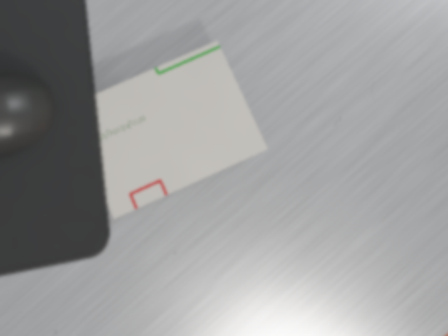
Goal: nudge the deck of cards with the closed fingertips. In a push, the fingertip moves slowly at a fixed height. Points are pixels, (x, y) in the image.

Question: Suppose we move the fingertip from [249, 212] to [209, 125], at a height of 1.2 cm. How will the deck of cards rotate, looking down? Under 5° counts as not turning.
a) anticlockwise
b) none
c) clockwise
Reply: a
